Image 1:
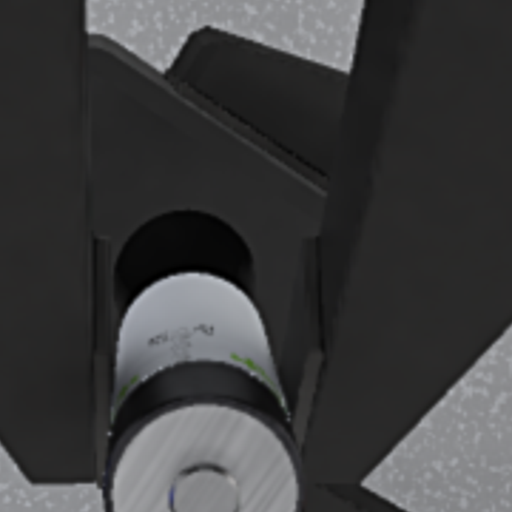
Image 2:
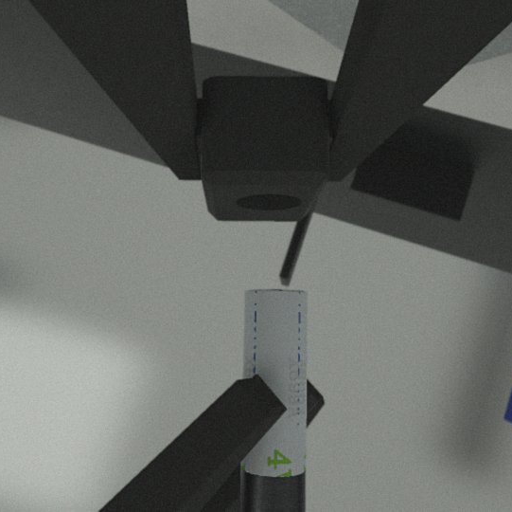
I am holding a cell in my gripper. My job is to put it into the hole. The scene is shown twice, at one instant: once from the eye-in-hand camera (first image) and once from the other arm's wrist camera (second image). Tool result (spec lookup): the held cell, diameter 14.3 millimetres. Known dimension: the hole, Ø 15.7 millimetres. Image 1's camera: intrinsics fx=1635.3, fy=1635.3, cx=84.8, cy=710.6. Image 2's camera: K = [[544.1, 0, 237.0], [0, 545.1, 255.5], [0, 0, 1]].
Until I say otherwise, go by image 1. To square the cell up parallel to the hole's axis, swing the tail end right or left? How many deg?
Right, 1°

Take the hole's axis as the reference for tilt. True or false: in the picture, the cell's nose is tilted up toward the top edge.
False

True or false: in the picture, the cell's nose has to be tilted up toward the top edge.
True

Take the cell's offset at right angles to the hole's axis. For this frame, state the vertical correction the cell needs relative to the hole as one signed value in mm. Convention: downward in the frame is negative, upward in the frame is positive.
+1.9 mm

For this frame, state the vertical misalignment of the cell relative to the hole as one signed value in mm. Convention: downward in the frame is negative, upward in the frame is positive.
-1.9 mm
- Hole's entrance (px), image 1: (184, 284)
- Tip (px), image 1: (191, 347)
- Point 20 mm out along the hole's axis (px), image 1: (191, 326)
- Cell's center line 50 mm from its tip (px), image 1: (204, 496)
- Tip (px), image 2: (276, 290)
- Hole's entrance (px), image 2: (268, 202)
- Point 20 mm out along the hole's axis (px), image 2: (268, 287)
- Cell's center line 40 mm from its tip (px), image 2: (273, 472)
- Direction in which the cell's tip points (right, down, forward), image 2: [0.02, -0.99, 0.12]
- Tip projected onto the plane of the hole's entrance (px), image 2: (275, 201)
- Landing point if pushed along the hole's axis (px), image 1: (184, 301)

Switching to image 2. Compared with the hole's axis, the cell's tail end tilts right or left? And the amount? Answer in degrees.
Left, 1°

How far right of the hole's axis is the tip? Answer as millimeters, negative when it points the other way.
1.6
